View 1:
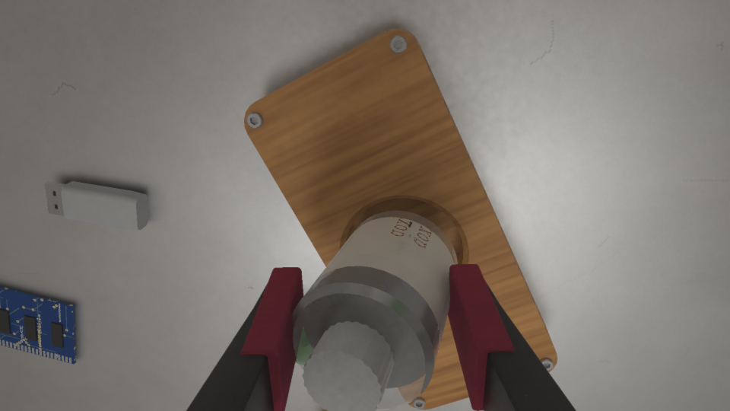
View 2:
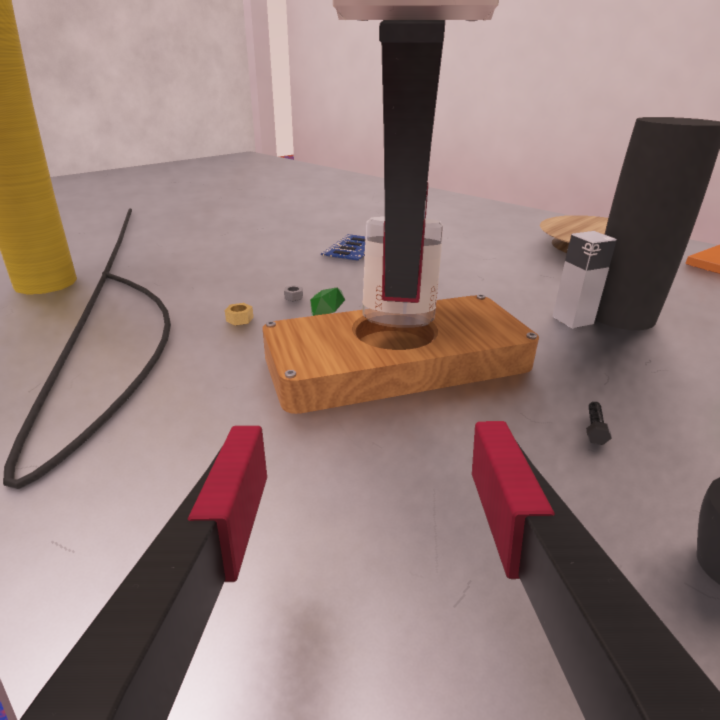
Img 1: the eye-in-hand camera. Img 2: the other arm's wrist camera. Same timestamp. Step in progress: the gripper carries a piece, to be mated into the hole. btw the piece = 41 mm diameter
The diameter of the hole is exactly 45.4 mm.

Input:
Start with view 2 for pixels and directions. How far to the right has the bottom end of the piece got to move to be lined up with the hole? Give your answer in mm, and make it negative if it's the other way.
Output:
-1.5

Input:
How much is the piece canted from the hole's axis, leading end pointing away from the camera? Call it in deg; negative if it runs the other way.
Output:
-11

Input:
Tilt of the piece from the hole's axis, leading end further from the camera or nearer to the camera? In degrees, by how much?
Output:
11 degrees nearer
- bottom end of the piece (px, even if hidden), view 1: [402, 260]
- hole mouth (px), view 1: [403, 255]
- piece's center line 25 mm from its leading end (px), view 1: [384, 296]
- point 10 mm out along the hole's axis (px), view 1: [402, 268]
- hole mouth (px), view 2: [394, 328]
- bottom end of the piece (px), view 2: [398, 318]
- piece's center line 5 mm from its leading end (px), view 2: [398, 309]
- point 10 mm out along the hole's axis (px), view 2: [395, 313]
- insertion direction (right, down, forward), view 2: [-0.01, 0.86, 0.51]
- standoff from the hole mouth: 6.7 mm
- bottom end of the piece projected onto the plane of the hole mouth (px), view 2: [397, 328]
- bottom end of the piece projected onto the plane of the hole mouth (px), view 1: [402, 252]
